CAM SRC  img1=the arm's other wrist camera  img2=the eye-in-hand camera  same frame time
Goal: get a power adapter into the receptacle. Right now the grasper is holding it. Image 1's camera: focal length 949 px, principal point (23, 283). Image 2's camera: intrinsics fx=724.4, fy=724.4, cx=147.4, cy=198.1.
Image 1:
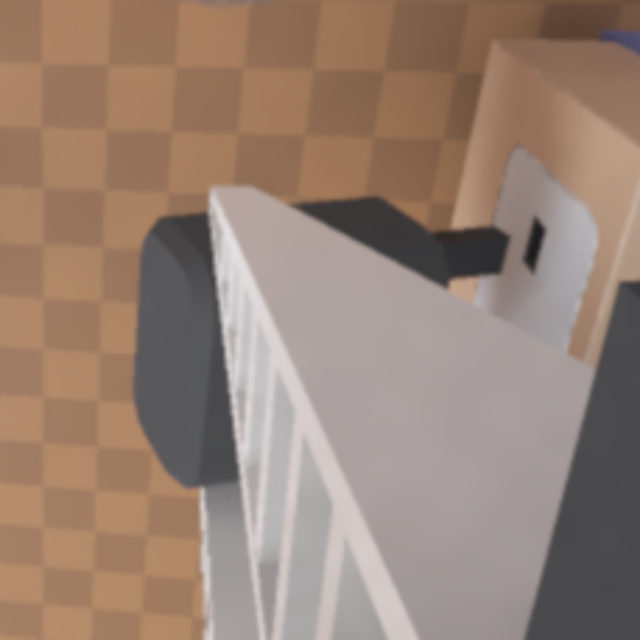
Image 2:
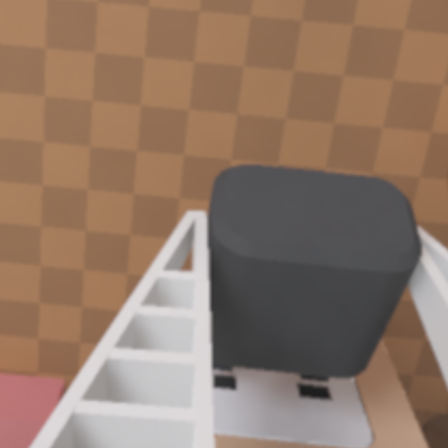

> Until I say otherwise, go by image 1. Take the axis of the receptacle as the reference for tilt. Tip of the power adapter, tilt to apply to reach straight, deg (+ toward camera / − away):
18°
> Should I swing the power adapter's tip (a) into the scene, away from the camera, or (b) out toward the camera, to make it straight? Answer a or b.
b
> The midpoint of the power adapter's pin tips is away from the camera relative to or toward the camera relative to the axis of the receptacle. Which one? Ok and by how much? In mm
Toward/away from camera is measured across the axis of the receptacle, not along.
away, 1 mm
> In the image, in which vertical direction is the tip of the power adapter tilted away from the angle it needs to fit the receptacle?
Up
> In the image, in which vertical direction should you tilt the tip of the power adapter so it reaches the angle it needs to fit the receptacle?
Down
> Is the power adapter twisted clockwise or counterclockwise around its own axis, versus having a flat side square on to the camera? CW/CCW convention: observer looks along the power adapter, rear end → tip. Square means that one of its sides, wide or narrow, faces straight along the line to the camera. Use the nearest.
clockwise
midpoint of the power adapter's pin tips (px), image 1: (484, 313)
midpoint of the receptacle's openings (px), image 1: (516, 310)
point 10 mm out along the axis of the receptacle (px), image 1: (448, 306)
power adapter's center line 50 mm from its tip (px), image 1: (179, 352)
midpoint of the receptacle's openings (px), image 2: (267, 386)
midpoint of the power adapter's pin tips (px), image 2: (265, 369)
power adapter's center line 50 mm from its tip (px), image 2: (313, 218)
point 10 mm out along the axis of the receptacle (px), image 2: (274, 351)
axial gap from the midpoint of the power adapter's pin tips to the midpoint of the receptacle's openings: 4 mm
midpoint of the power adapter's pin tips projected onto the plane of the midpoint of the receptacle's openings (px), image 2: (262, 385)
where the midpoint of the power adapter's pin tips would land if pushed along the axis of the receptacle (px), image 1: (514, 315)
